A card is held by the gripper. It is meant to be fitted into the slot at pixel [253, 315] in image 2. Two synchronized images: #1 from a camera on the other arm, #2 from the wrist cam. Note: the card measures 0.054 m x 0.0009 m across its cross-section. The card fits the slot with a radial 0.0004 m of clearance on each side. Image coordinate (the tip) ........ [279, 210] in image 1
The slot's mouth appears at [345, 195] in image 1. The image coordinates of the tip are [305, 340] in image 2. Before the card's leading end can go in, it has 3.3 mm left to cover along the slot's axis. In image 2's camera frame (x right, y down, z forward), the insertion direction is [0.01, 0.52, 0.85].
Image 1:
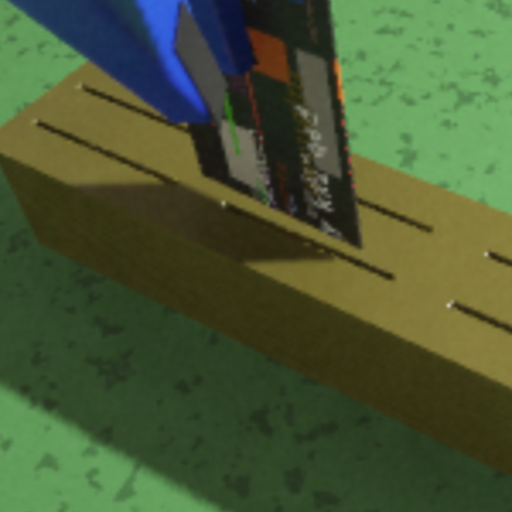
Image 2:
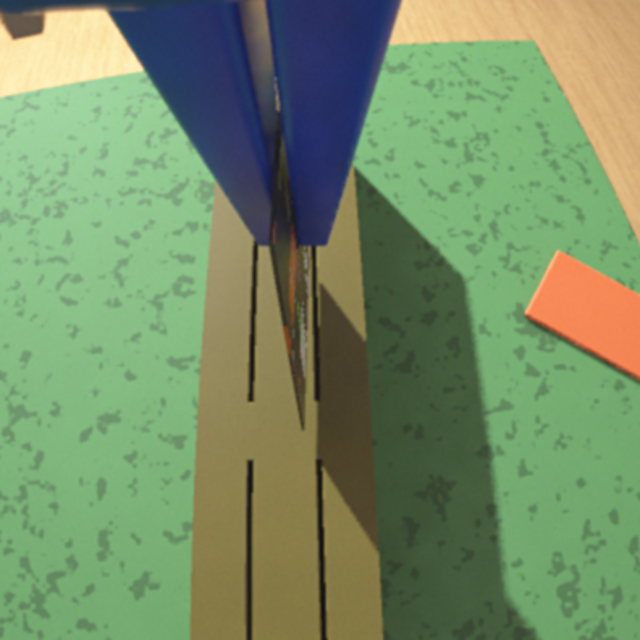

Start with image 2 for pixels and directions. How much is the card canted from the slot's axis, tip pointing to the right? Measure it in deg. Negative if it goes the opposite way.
1

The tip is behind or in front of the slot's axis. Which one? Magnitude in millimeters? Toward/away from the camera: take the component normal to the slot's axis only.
in front, 12.0 mm

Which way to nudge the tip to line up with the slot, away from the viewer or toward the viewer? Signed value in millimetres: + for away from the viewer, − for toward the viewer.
12.0

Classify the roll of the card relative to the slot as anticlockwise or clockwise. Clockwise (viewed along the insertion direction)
clockwise

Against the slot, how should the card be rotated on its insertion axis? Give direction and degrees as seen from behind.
Anticlockwise 2°

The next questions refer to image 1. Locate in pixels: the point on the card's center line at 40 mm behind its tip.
[254, 92]

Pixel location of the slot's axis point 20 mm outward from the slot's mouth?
[336, 141]

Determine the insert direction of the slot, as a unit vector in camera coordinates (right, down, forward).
[0.02, 0.70, 0.71]

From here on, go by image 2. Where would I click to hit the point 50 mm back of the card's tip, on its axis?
[293, 236]

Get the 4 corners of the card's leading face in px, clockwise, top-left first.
[306, 264], [309, 264], [305, 425], [301, 425]

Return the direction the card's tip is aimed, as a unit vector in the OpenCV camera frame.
[0.03, 0.52, 0.85]

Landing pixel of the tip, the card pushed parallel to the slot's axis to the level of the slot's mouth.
[305, 345]

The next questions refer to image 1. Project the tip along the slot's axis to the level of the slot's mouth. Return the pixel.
[281, 219]
